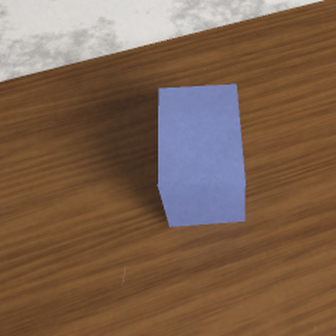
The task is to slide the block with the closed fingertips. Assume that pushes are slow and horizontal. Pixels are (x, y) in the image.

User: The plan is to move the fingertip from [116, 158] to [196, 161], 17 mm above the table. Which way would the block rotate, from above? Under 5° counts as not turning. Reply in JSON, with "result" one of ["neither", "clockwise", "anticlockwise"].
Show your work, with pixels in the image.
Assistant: In the image, it goes mostly right.
The center of mass is at [202, 156]. Projected to the push's height, it's at [203, 161].
The push's line passes through the center of mass.
Pushing right, through the center of mass, slides it with almost no turn.
Answer: {"result": "neither"}
